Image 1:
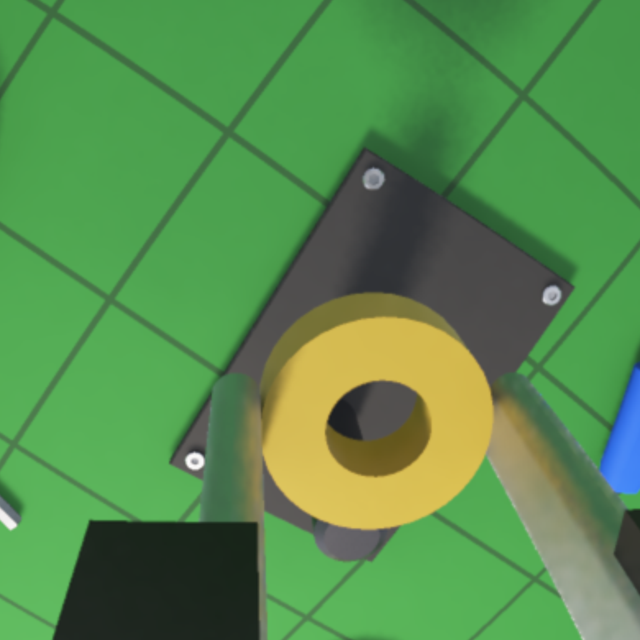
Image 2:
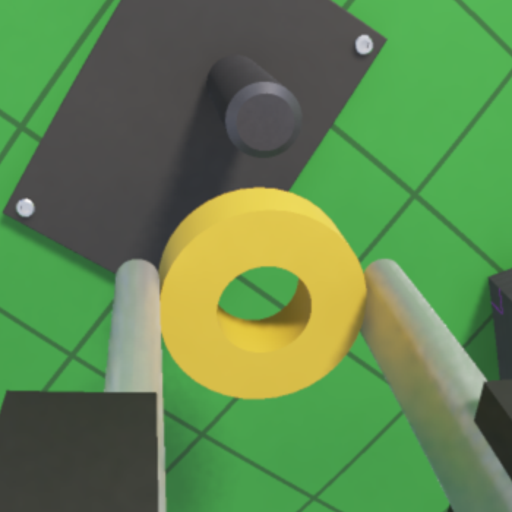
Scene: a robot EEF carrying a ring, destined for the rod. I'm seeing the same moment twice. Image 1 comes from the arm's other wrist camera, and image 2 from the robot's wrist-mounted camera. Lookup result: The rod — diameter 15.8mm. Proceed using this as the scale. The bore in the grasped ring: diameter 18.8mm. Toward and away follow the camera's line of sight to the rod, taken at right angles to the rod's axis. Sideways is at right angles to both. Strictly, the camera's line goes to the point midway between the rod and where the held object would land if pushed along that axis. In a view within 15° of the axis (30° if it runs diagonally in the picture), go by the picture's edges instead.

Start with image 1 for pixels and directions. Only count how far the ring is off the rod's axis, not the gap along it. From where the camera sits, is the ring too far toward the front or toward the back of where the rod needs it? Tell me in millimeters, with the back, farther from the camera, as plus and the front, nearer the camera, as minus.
-31.9 mm
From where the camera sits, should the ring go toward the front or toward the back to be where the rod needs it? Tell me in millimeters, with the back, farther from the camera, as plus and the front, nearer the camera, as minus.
+31.9 mm
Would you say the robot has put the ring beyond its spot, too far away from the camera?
No
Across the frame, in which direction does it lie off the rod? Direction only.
right
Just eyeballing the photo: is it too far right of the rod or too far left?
It's too far right.
